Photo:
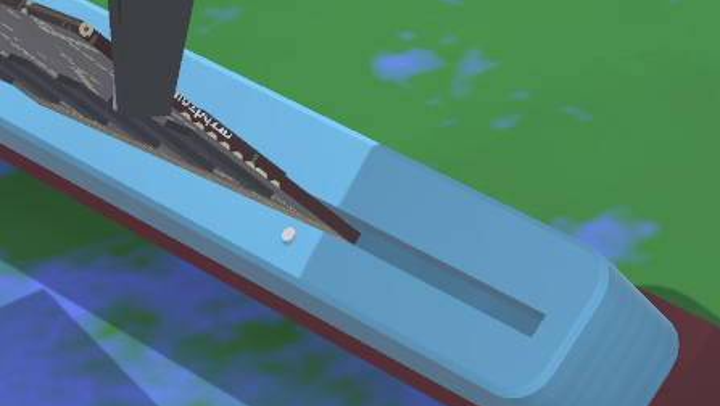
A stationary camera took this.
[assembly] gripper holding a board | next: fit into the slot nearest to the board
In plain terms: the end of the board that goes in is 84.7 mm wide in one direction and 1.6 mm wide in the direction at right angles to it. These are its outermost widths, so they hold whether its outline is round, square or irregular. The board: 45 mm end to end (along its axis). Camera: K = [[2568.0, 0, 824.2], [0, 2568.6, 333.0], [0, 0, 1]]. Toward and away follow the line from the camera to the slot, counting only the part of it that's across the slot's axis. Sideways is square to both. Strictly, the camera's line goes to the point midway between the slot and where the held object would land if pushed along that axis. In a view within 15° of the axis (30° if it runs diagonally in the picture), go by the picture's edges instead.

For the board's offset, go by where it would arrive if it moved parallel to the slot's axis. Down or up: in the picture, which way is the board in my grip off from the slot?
down
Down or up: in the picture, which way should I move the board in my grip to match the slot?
up
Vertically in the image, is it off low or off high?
Low
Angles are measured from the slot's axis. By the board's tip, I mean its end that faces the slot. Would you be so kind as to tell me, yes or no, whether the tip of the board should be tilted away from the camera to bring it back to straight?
Yes
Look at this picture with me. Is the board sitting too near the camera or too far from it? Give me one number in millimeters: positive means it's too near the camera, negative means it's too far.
-7.9 mm
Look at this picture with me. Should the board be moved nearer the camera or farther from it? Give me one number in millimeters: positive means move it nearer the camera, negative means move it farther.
+7.9 mm
